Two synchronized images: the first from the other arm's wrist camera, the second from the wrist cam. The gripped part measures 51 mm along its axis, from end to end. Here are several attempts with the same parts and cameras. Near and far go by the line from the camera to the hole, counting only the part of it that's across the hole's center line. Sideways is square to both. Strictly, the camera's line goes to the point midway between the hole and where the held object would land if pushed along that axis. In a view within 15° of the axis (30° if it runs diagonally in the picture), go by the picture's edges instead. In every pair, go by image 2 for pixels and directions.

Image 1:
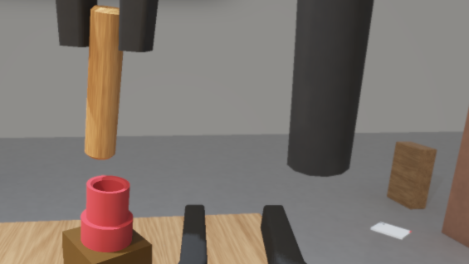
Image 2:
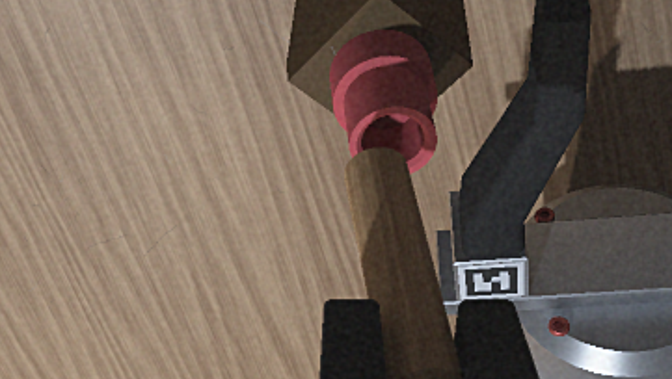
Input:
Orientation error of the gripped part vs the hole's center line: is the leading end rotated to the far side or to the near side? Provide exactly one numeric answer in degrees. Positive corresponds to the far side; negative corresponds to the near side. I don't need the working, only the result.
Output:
-4

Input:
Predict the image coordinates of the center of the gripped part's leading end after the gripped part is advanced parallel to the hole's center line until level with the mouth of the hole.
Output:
(369, 133)

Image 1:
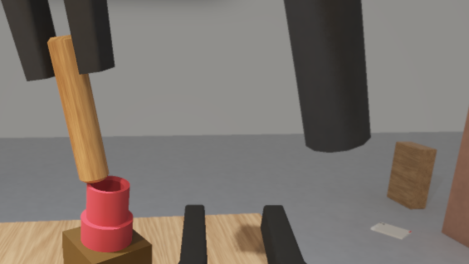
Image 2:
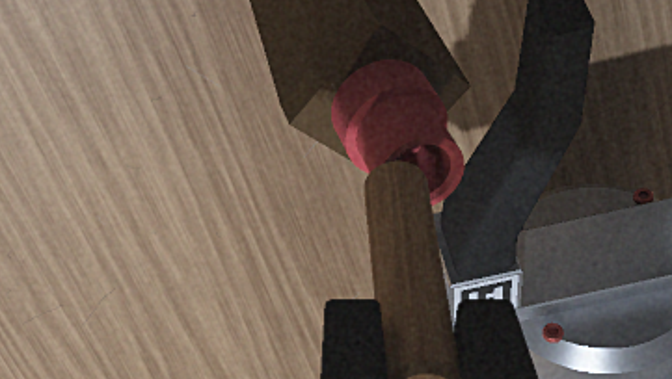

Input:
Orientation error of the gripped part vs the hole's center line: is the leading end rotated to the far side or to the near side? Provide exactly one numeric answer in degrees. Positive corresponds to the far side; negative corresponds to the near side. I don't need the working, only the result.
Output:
7

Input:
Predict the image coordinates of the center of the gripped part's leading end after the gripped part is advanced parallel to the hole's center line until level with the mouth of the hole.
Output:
(392, 179)

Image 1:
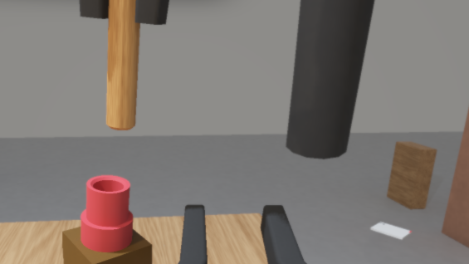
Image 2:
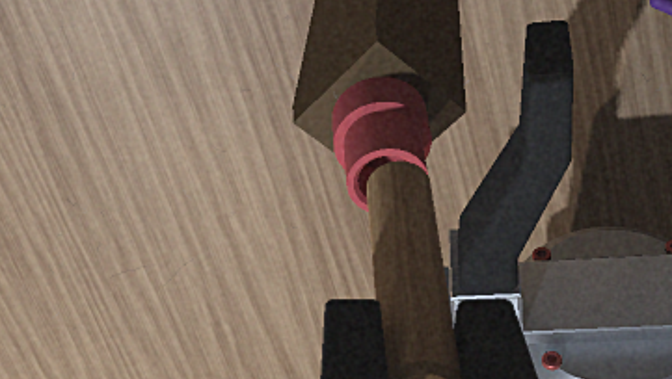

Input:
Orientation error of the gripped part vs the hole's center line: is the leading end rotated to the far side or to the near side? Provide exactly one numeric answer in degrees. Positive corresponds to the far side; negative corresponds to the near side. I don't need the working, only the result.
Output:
0

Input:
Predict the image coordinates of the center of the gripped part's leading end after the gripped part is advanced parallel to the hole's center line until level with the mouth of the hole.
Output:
(389, 125)

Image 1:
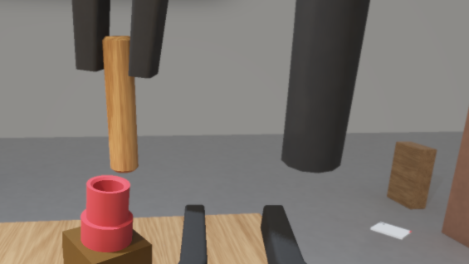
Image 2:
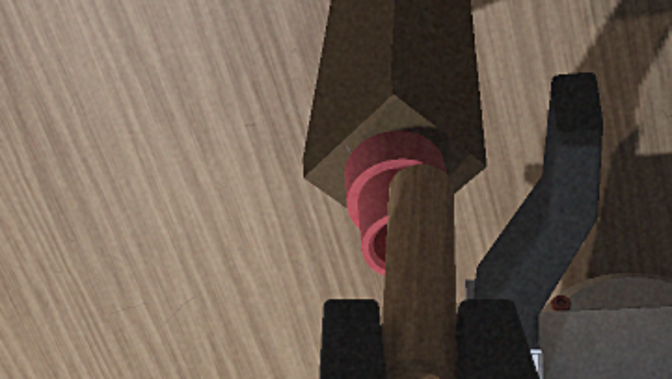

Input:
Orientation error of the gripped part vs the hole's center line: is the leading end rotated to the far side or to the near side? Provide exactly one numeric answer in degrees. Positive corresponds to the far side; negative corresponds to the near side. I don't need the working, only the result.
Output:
2

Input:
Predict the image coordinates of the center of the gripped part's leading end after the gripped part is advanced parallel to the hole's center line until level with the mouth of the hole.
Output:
(421, 183)

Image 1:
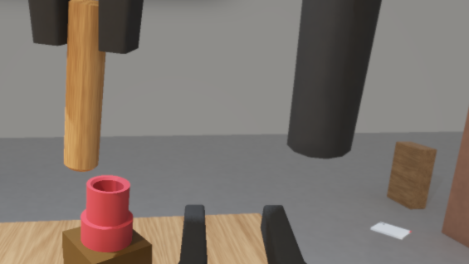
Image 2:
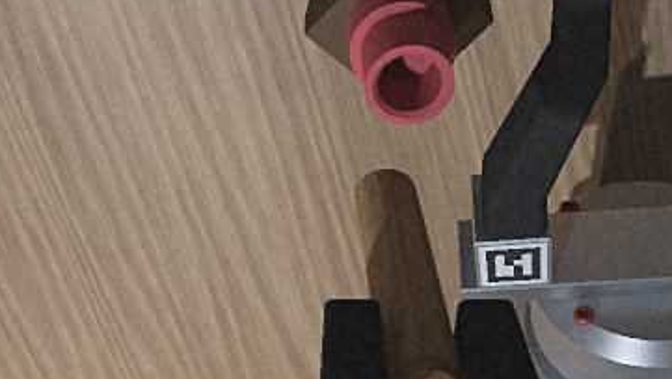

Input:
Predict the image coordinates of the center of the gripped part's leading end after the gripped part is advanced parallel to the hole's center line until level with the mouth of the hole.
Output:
(379, 156)

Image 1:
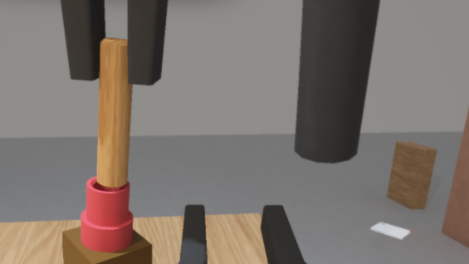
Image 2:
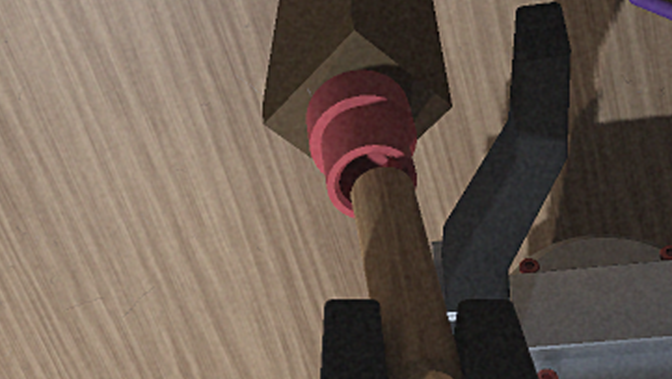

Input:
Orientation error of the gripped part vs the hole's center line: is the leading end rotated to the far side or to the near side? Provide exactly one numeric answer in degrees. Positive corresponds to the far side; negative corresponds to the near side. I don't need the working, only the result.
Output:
0

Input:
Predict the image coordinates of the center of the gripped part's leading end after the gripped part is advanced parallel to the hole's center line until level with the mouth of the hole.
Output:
(381, 186)
